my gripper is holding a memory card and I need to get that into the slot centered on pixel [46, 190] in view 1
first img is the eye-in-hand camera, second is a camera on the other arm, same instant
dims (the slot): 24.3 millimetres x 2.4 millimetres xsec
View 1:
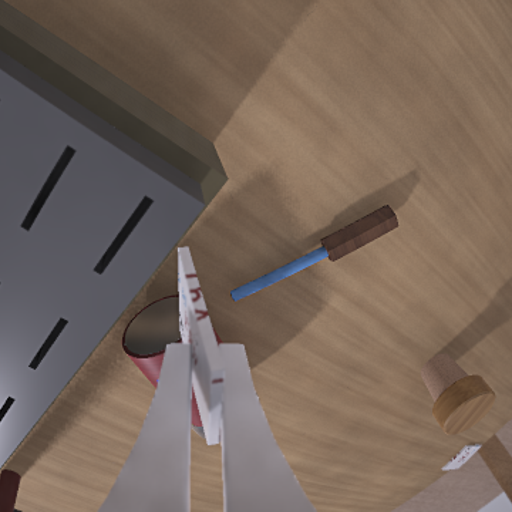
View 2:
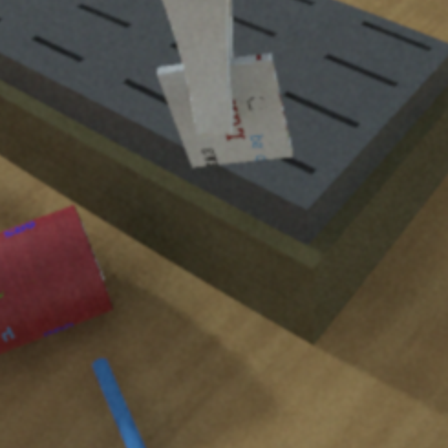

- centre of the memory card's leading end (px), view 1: x=183, y=290
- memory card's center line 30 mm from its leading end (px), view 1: x=212, y=403
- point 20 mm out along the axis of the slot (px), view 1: x=20, y=228
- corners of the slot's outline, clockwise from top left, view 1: x=67, y=144, x=76, y=150, x=28, y=231, x=20, y=226
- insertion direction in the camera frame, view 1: [-0.12, -0.32, 0.94]
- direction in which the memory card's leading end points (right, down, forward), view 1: [-0.23, -0.43, 0.87]
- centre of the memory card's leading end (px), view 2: x=242, y=158
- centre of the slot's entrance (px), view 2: x=320, y=109
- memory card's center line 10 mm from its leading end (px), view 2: x=233, y=131
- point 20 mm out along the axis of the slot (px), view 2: x=320, y=51
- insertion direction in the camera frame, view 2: [-0.01, 0.66, 0.75]
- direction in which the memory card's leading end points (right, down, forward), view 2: [0.10, 0.56, 0.82]
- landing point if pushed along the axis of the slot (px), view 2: x=245, y=193
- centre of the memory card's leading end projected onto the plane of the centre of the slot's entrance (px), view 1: x=181, y=262
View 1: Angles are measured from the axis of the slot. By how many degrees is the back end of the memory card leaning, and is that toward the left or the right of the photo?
8°, toward the right.
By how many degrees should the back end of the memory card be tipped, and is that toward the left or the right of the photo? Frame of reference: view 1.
8°, toward the left.
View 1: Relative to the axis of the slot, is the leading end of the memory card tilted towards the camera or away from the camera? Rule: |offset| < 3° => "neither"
towards
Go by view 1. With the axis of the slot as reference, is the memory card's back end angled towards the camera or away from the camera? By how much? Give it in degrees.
away, 5°
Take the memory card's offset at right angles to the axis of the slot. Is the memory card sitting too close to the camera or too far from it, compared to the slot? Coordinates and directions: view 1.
Too far
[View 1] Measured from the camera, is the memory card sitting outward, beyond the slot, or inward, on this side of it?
Outward
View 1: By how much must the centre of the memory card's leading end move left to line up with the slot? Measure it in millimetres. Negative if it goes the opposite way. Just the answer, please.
35.2
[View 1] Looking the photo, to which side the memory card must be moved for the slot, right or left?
Left
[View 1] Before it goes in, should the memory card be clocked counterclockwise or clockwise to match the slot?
clockwise
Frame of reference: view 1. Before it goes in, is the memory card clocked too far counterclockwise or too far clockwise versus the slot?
counterclockwise
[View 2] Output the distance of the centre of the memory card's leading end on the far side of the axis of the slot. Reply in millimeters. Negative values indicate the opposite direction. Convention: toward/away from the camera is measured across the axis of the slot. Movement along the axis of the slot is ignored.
-30.4
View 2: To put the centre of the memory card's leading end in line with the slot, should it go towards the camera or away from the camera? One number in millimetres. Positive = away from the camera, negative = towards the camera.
30.4
